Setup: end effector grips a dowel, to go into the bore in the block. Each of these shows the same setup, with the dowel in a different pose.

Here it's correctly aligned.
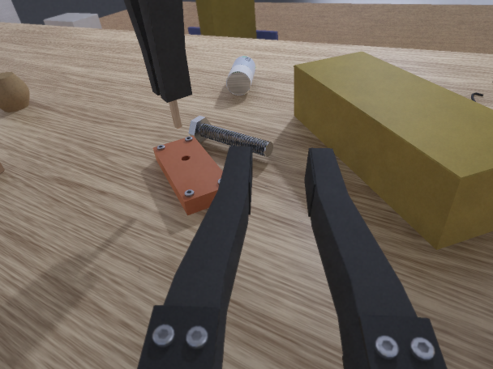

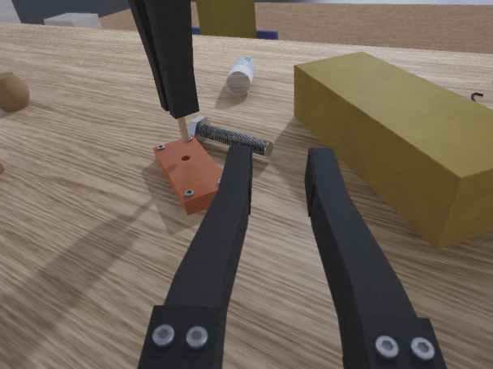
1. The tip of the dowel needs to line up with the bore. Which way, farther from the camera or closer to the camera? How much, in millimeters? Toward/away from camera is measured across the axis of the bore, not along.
Closer, 5 mm

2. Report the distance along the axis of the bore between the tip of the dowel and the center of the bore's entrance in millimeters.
11 mm

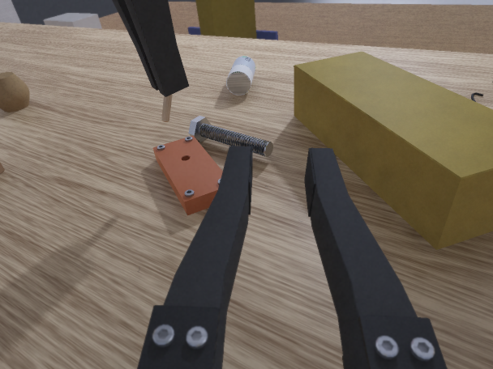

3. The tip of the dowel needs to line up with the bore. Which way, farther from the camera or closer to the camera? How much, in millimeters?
Closer, 9 mm

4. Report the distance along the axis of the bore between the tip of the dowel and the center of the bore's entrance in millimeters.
28 mm

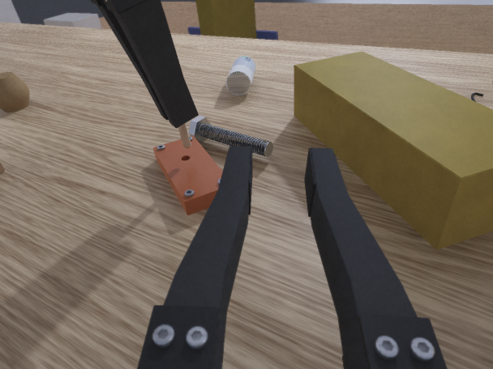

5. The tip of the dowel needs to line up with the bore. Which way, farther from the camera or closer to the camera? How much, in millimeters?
Farther, 2 mm

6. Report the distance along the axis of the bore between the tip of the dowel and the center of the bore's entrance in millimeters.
10 mm

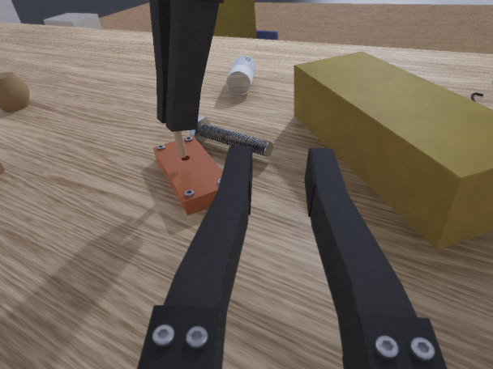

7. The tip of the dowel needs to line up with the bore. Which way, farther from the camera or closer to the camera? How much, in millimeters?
Farther, 9 mm

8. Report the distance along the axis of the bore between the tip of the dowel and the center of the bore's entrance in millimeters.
7 mm

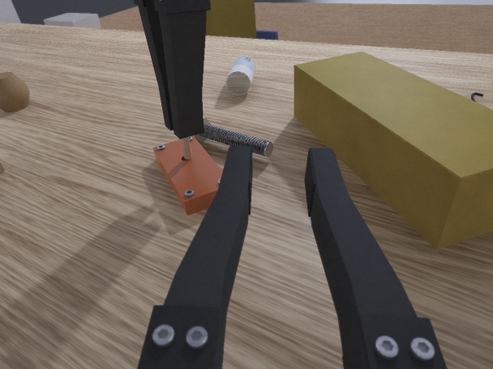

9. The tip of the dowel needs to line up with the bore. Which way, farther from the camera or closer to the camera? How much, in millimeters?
Farther, 1 mm

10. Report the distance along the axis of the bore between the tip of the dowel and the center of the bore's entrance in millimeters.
0 mm

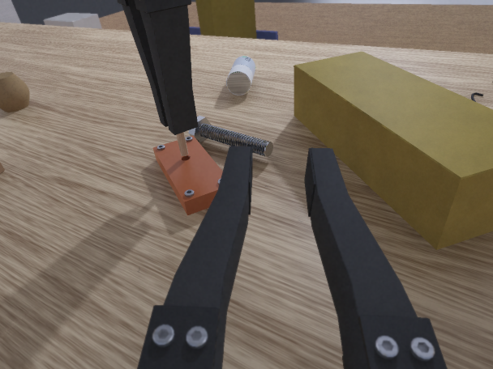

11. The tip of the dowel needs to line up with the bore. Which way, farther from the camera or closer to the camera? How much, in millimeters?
0 mm

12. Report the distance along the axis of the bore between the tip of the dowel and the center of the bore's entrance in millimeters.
2 mm

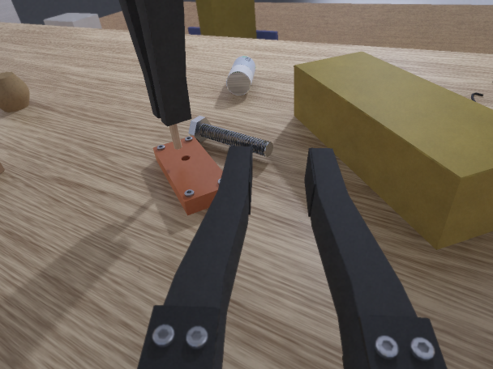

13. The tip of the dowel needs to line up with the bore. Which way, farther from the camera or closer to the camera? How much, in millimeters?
Farther, 1 mm

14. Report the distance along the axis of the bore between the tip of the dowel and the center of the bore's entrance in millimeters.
10 mm
